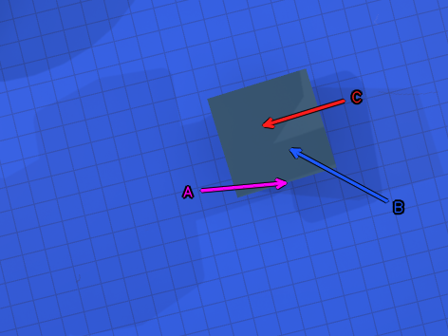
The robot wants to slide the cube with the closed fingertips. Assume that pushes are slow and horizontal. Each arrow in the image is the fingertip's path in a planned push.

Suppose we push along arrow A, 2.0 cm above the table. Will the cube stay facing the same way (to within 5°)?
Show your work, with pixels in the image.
The push goes from [202, 190] to [284, 183].
In the image, it goes mostly right.
The center of mass is at [269, 136].
The push's line passes below the center of mass.
Pushing right, below the center of mass, turns it counterclockwise.
Answer: No
